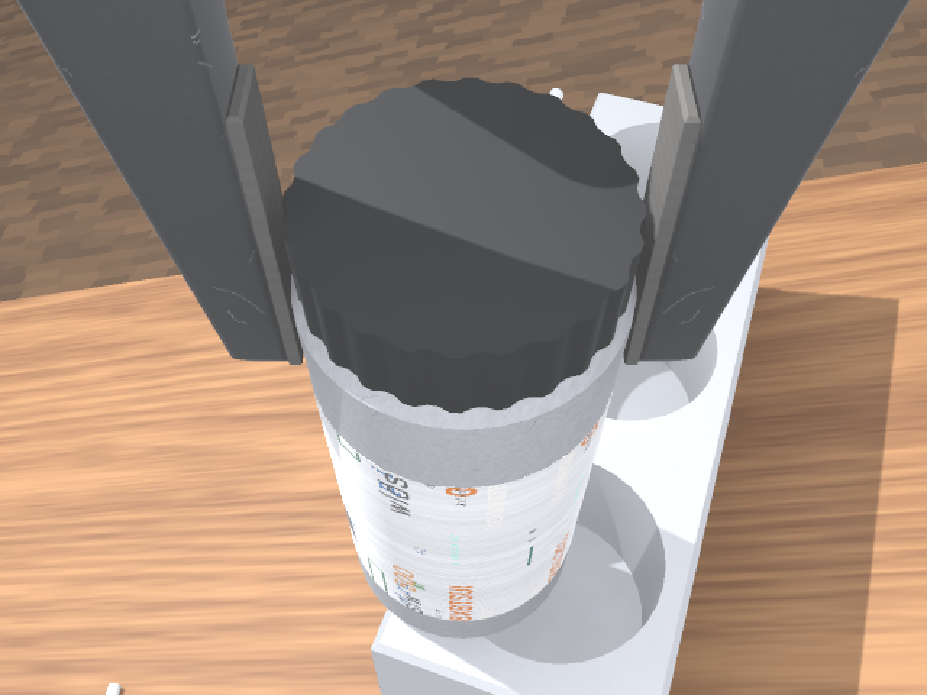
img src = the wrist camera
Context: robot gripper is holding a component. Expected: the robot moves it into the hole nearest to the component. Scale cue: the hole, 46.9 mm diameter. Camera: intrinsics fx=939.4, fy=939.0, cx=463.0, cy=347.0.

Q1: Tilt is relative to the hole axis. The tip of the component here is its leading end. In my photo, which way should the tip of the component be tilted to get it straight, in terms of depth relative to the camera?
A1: Toward the camera
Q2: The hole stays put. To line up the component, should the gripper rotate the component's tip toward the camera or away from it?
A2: Rotate the tip 4° toward the camera.
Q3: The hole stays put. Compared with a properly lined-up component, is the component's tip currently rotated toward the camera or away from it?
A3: The tip is rotated 4° away from the camera.
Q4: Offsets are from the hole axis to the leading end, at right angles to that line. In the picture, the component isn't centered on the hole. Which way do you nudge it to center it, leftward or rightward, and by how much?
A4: Rightward, 19.4 mm
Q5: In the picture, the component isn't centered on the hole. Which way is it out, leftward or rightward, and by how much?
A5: Leftward, 19.4 mm
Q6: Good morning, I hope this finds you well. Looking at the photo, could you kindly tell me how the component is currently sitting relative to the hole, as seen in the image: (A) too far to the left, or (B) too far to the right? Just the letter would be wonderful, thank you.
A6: A
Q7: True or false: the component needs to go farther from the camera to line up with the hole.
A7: False
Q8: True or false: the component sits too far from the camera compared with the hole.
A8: True
